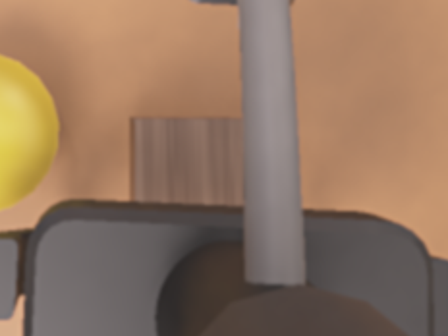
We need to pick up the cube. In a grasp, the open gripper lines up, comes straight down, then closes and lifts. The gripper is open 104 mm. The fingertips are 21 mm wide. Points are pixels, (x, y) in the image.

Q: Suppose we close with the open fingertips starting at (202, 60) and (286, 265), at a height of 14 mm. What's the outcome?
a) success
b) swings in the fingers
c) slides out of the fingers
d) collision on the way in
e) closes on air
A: c
